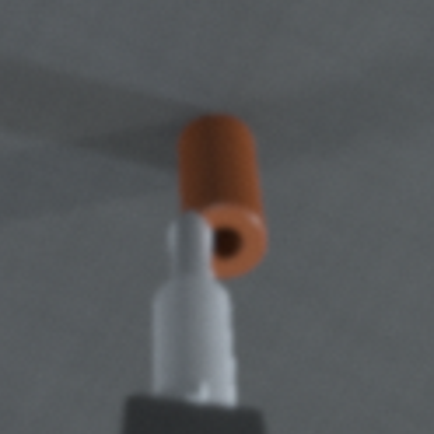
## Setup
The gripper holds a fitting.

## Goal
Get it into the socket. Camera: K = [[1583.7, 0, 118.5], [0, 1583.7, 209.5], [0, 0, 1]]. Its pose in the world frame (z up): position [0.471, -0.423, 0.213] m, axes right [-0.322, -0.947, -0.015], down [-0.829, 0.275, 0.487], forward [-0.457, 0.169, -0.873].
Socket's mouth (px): [223, 243]
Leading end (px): [189, 217]
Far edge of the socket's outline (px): [224, 260]
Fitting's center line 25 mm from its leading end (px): [193, 367]
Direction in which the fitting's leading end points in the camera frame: [0.02, -0.58, 0.81]
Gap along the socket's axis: 2.9 mm
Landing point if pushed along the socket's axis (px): [188, 204]
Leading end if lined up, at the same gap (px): [224, 256]
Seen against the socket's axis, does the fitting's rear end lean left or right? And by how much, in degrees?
Left, 1 deg
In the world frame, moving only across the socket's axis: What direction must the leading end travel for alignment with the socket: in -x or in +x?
-x
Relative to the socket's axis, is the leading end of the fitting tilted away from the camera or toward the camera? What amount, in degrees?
Toward, 6 deg
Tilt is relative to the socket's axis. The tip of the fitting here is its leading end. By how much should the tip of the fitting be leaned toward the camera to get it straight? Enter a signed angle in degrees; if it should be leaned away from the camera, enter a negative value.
-6°
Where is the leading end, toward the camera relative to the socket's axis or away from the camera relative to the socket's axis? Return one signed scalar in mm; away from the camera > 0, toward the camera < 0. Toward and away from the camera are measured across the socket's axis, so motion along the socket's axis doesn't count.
-5.4
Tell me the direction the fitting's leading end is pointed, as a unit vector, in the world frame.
[0.10, -0.04, -0.99]
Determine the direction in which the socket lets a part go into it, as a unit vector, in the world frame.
[0.00, 0.00, -1.00]
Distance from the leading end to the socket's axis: 6.5 mm
